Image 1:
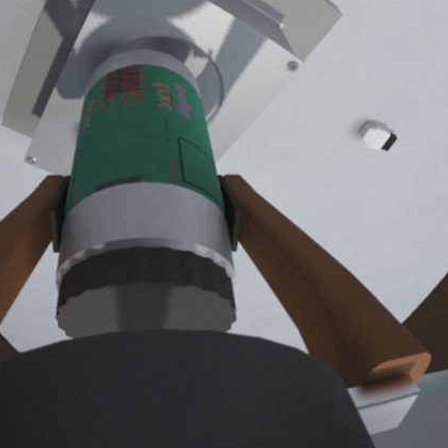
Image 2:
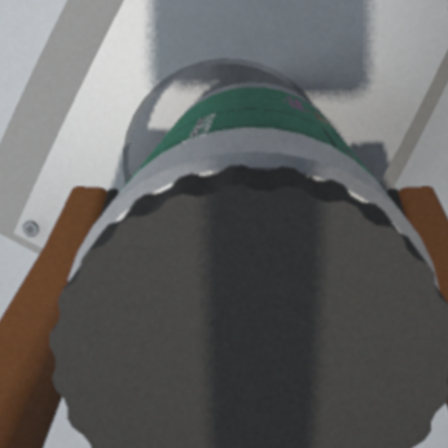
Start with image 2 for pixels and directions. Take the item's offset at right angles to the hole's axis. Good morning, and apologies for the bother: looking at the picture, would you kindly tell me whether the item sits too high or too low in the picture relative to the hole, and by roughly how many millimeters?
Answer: Too low, by 2 mm
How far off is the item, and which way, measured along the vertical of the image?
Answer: 2 mm toward the bottom
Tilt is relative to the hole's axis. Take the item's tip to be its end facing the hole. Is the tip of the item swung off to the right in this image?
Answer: Yes.
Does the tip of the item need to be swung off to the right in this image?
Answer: No.
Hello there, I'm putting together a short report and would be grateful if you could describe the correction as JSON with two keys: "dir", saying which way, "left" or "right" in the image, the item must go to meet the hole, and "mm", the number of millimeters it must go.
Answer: {"dir": "left", "mm": 9}
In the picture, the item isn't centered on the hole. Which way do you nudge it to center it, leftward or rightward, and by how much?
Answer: Leftward, 9 mm
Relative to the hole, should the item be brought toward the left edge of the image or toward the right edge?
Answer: It should be brought toward the left edge.
